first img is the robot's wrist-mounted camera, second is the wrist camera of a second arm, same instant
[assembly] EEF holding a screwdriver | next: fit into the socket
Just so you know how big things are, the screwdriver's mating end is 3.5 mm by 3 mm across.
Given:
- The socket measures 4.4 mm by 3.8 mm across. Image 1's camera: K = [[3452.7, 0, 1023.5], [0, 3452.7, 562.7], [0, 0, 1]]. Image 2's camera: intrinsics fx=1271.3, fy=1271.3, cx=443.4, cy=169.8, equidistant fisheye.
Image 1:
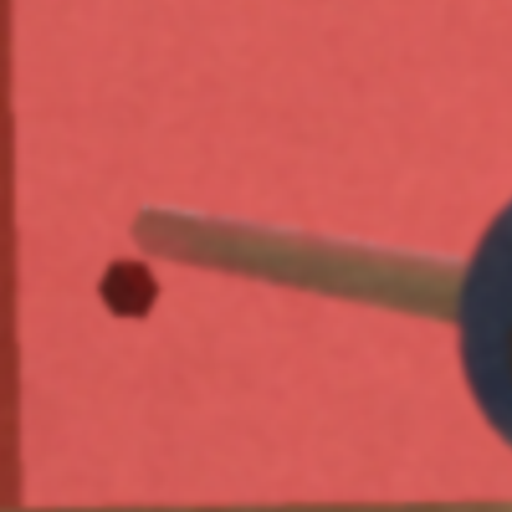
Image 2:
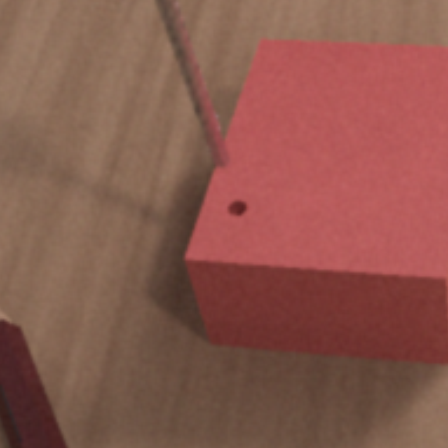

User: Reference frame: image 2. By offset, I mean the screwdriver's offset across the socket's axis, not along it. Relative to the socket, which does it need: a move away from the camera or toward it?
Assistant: toward
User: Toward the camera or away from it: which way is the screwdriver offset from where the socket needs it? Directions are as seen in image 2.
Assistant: Away
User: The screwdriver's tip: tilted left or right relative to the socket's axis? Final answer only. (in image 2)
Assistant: right
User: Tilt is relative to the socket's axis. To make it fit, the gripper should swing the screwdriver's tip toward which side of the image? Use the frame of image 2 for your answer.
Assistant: Left
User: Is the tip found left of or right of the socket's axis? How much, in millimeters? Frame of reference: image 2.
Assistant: 0.7 mm left
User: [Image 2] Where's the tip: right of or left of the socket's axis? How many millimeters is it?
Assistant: 0.7 mm left
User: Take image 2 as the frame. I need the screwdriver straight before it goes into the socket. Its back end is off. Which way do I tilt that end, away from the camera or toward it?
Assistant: Away from the camera.
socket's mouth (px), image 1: (128, 289)
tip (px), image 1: (154, 230)
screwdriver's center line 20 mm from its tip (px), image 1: (283, 256)
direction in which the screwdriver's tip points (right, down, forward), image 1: [-0.57, -0.15, 0.80]
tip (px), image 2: (222, 162)
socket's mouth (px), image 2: (237, 208)
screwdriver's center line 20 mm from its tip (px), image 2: (199, 97)
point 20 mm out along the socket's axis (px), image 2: (220, 135)
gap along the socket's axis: 9.8 mm
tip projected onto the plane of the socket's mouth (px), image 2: (230, 196)
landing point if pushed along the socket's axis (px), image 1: (96, 241)
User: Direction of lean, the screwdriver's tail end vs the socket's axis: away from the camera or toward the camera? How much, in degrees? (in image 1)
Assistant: 2° toward
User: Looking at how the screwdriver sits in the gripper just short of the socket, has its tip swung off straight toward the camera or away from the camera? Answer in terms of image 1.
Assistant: Its tip has swung 2° away from the camera.
